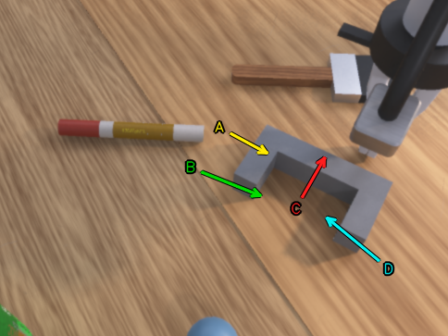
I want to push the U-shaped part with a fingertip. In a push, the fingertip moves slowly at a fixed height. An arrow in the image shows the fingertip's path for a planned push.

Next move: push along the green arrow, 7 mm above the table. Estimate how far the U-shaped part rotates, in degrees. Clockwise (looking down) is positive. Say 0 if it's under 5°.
-12
